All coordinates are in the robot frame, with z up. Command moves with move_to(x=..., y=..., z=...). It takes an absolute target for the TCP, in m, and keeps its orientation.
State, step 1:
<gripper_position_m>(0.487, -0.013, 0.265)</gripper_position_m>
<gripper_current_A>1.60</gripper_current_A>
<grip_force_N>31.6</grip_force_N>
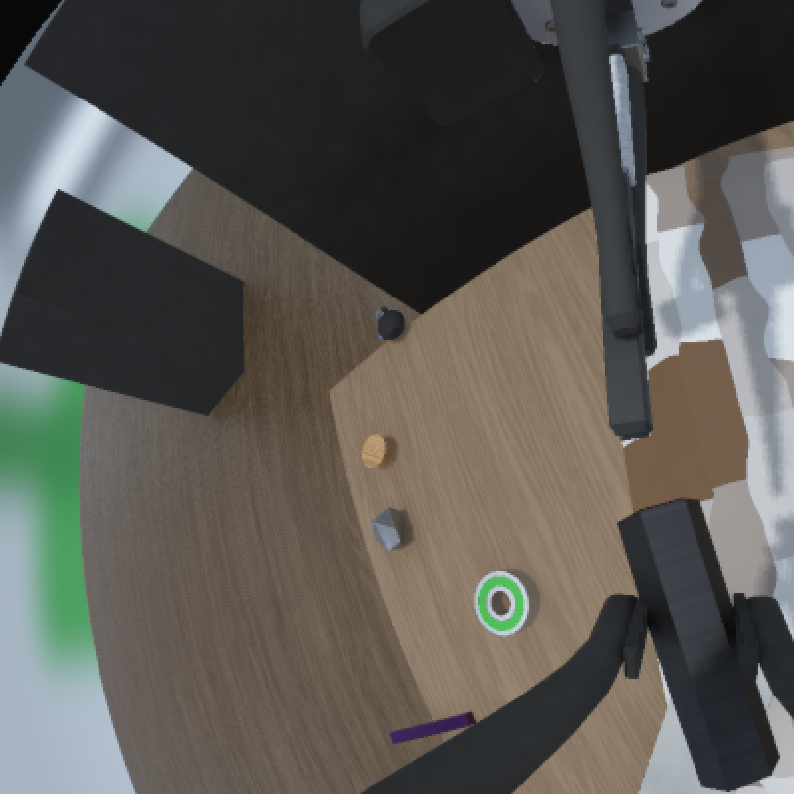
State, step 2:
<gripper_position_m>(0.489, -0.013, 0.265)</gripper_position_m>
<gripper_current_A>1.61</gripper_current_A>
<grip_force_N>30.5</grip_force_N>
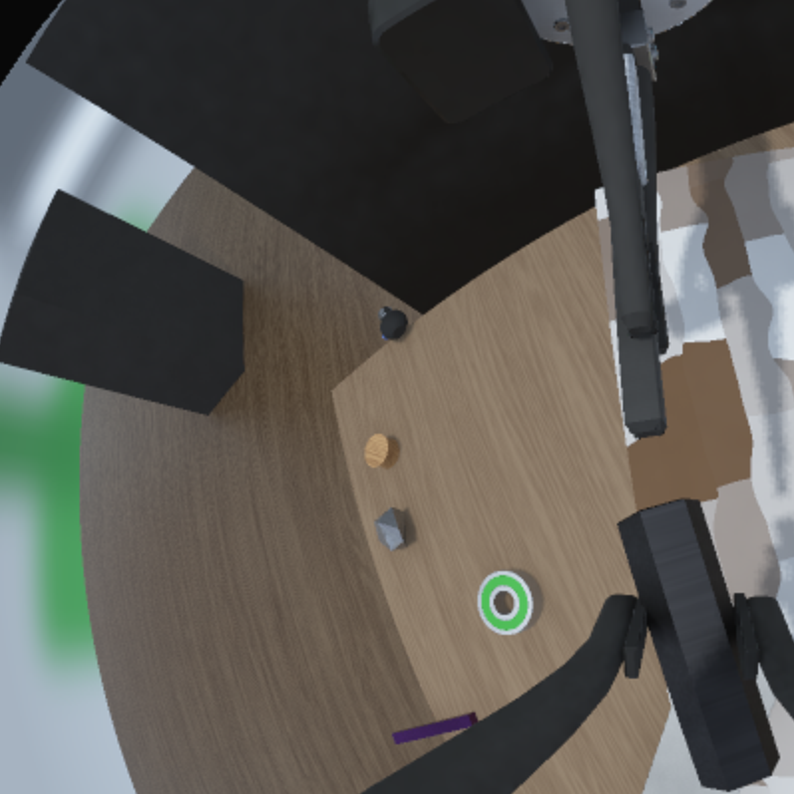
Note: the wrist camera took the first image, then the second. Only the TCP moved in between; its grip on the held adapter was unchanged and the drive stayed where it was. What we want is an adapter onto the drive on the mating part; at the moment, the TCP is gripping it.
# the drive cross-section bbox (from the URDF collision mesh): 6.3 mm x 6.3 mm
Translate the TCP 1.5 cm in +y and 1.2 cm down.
move_to(x=0.489, y=0.002, z=0.253)
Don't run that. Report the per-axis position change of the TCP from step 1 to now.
(0.002, 0.000, 0.000)
